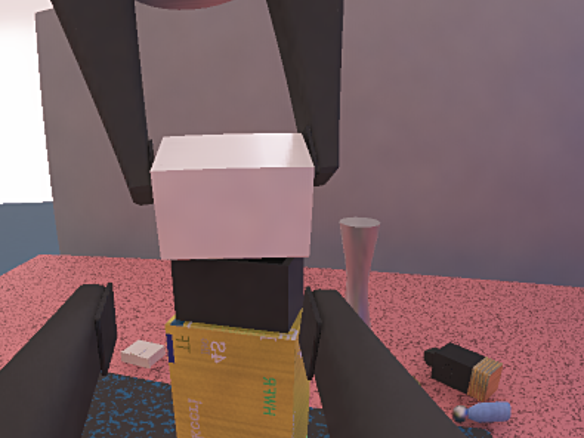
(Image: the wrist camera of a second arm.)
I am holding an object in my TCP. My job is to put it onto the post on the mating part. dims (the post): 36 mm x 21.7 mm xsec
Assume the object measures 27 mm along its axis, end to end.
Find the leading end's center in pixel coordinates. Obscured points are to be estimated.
(235, 234)

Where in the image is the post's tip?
(238, 250)

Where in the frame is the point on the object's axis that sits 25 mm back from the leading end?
(232, 155)

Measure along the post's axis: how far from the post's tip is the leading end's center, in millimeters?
6.0 mm

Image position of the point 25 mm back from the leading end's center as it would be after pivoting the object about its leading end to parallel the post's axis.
(231, 149)

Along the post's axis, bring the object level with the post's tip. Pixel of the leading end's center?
(235, 254)

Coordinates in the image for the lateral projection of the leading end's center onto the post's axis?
(238, 231)

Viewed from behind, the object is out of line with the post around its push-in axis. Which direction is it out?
Counterclockwise

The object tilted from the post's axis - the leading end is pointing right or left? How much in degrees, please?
Left, 1 deg

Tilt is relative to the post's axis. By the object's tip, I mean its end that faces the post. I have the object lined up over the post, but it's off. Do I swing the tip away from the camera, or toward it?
Toward the camera.

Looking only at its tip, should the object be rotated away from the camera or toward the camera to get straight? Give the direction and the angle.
Toward the camera, 15°

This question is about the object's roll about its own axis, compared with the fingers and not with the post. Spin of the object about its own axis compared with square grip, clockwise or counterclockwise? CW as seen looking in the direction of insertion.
Clockwise

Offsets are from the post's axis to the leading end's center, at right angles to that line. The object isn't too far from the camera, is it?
No, it isn't.

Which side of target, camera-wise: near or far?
Near.
